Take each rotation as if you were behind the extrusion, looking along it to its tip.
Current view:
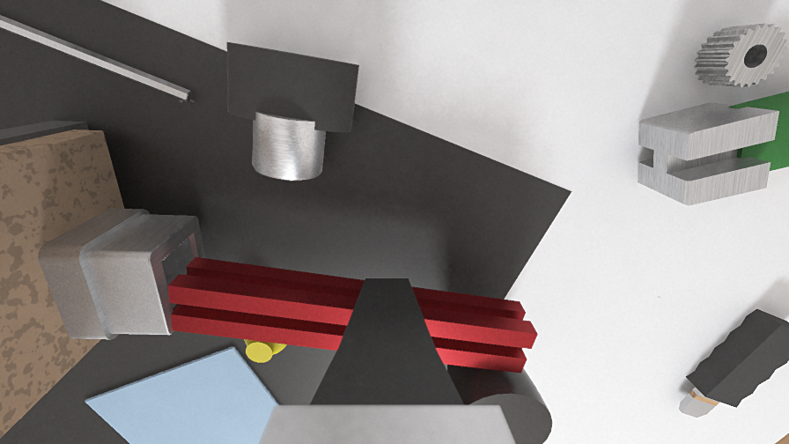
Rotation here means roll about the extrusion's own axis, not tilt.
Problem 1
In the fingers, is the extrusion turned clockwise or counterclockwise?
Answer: Counterclockwise
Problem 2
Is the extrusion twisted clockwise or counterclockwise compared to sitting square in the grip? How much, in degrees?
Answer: 11 degrees counterclockwise
